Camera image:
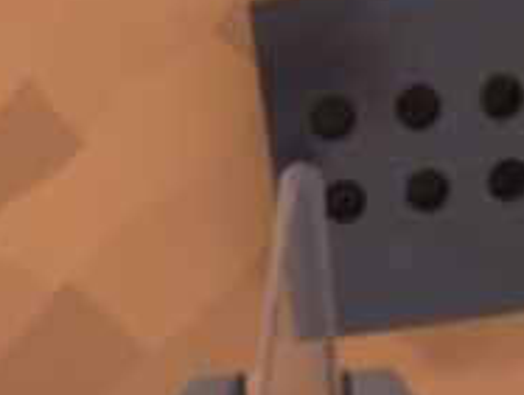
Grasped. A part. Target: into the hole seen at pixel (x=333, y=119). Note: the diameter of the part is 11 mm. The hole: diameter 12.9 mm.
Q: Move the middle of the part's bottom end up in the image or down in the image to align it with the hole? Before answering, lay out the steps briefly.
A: Tip at (301, 183), hole at (333, 119)
Gap along the axis ≈ 13.2 mm
Pushed straight in, it lands at (301, 171)
Its miss has a component of 52.8 px down in the image
Scale that way ≈ 3.65 px/mm
Offset = 52.8 / 3.65 = 14.5 mm
Final answer: Up
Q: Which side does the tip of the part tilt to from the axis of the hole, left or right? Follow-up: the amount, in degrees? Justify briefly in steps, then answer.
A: Tip at (301, 183)
50 mm back along its center line: (300, 244)
If it were straight, that would be at (300, 244)
The difference has a component of 0.3 px left
At about 4.99 px/mm, that's 0.3 / 4.99 = 0.1 mm
Its rear end leans asin(0.1 / 50) = 0° that way
Final answer: 0 degrees
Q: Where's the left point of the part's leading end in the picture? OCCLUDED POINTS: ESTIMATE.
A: (280, 183)
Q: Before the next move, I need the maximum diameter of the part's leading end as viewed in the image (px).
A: 43 px
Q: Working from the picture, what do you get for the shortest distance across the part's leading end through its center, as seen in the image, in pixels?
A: 41 px
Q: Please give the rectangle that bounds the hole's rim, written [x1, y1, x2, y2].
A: [309, 95, 357, 142]
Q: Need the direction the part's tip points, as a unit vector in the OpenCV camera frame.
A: [0.01, -0.25, 0.97]
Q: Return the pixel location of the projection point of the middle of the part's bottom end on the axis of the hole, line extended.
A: (335, 128)
